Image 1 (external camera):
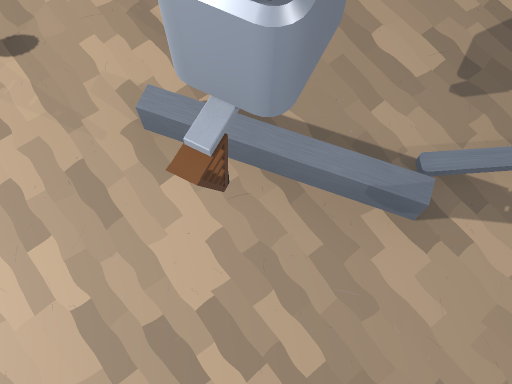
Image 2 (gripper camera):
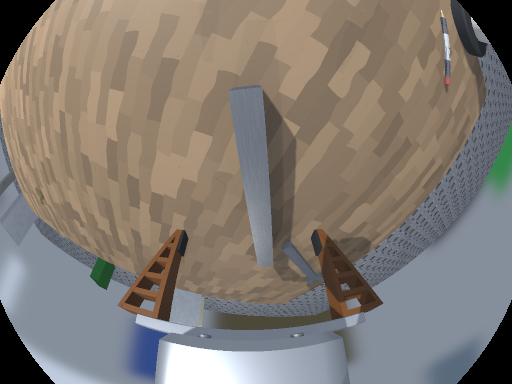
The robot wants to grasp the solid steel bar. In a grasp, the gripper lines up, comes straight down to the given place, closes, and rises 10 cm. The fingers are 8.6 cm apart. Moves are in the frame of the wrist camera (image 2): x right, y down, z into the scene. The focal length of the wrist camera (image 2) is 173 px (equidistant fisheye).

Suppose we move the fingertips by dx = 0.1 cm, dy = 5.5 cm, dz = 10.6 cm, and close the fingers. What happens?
It swings in the fingers, since they grip too far from its center of mass.

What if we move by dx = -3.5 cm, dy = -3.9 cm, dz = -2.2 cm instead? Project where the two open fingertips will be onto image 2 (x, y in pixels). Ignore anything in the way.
(126, 175) and (264, 172)

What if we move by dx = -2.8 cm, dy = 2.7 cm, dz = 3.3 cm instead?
(175, 251) and (267, 255)

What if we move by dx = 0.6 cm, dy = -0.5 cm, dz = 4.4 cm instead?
(211, 217) and (303, 216)

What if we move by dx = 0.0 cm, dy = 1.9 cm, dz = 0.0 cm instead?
(189, 260) and (310, 259)
